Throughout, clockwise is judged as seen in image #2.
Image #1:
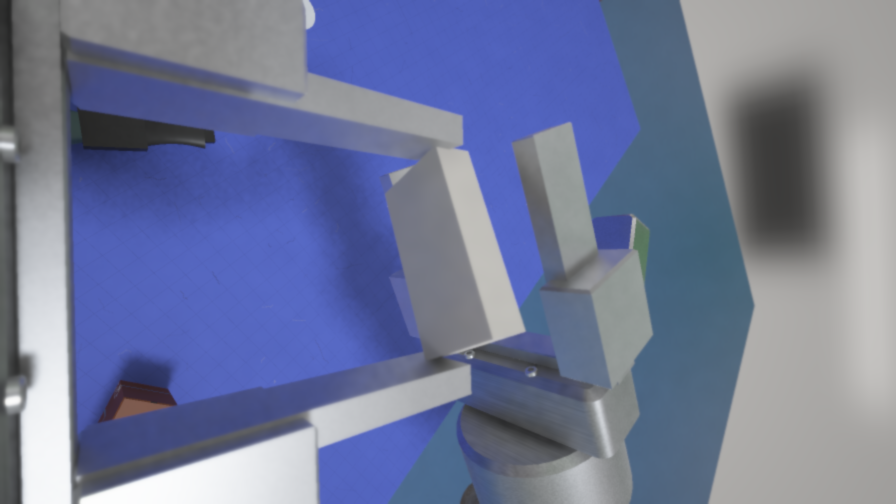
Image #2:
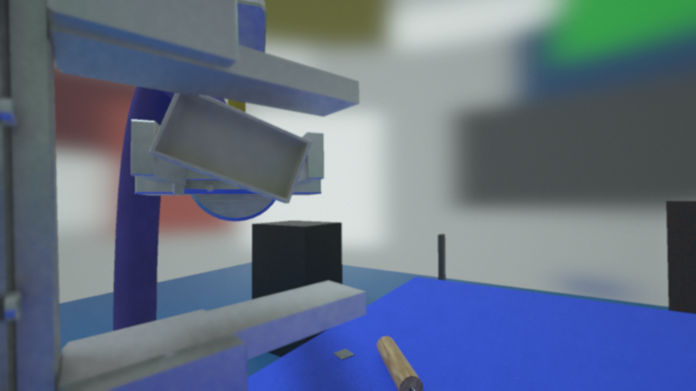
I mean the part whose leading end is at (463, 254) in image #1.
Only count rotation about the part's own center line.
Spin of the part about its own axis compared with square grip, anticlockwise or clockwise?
clockwise
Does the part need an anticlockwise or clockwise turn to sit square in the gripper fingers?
anticlockwise
